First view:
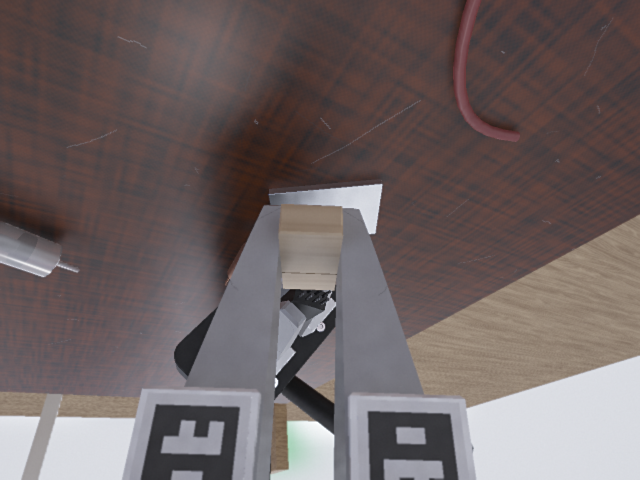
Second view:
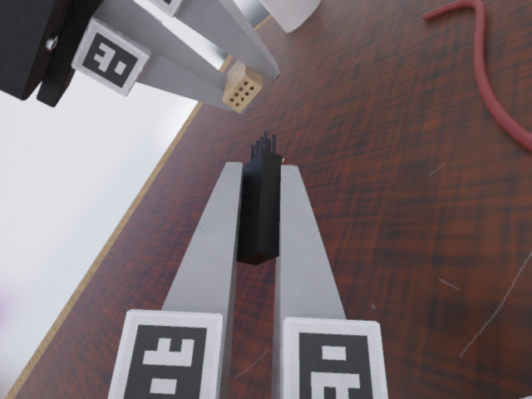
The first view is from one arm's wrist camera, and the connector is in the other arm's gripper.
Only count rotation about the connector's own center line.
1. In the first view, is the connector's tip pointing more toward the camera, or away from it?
Toward

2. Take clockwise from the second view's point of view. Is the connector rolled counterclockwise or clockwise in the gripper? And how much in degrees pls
Clockwise, 28°
